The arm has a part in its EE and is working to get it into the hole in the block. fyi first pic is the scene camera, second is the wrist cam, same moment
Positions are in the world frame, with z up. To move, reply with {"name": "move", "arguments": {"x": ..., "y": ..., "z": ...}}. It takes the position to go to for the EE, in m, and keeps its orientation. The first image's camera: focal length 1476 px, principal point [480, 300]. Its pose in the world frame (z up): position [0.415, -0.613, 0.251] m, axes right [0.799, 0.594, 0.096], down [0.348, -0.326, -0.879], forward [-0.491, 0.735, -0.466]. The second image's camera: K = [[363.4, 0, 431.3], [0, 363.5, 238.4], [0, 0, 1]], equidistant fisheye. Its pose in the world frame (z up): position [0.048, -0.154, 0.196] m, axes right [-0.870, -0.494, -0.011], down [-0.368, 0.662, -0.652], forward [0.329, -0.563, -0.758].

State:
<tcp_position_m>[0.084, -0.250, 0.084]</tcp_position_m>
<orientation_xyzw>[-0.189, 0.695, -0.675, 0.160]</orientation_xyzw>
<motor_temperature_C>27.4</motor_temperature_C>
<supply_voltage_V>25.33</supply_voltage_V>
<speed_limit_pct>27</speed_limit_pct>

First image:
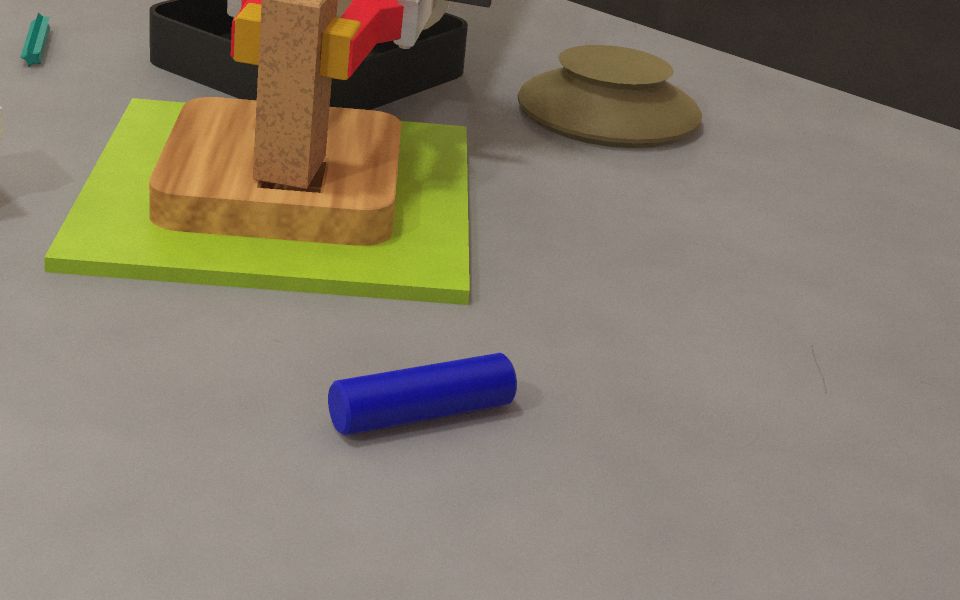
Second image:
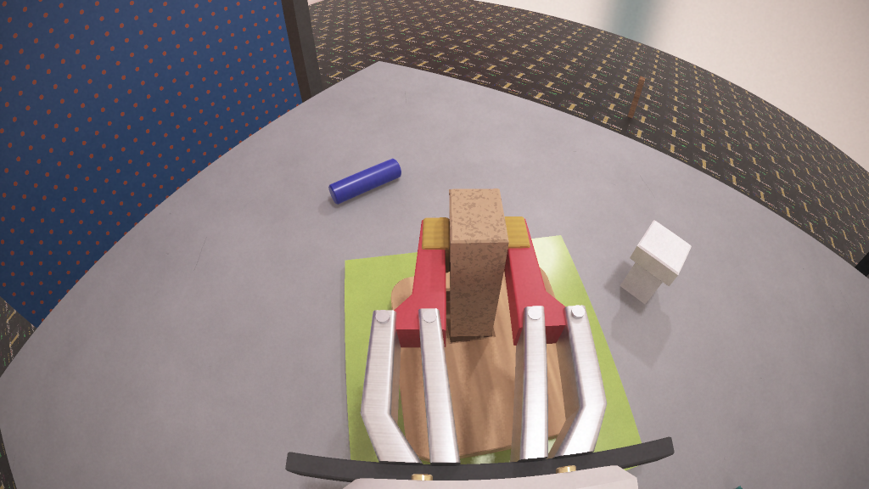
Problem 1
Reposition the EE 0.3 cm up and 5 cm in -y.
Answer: {"name": "move", "arguments": {"x": 0.084, "y": -0.300, "z": 0.087}}

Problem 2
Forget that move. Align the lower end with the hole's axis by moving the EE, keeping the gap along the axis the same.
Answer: {"name": "move", "arguments": {"x": 0.086, "y": -0.249, "z": 0.084}}
